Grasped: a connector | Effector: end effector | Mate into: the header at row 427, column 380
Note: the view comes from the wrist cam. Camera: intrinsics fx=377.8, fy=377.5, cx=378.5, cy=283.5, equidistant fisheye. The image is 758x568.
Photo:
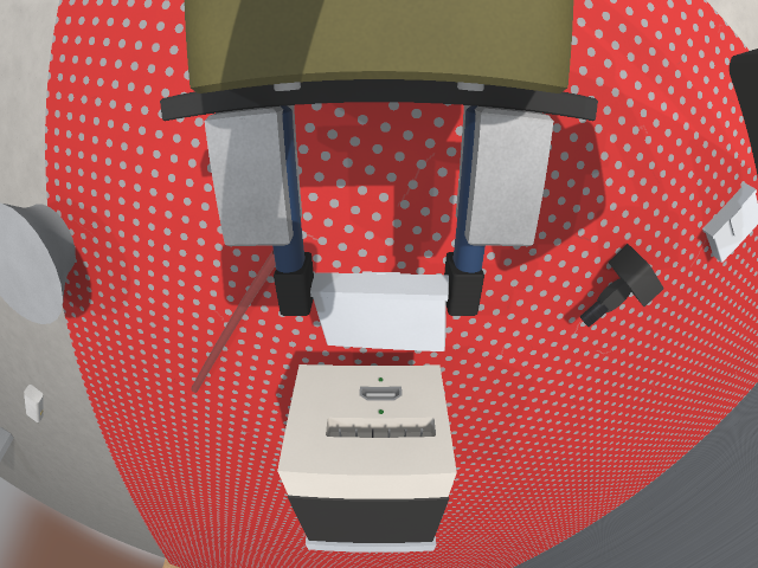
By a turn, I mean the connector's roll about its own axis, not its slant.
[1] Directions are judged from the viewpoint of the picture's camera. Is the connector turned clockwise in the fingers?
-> Yes

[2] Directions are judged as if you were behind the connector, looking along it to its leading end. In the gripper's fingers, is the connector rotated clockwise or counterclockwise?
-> Clockwise

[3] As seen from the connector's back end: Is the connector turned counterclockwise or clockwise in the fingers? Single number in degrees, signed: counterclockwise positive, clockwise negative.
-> -10
